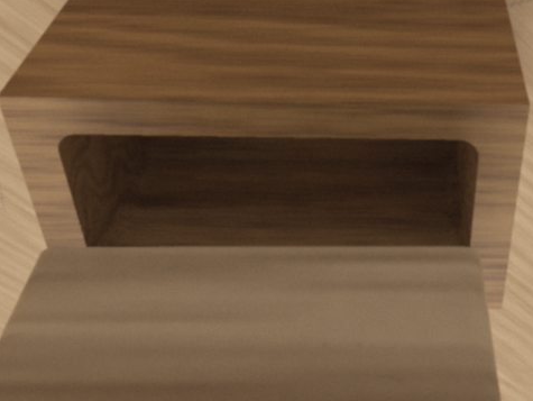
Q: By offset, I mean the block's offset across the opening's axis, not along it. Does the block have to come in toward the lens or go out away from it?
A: in
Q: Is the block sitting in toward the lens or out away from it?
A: out
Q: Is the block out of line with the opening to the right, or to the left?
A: right
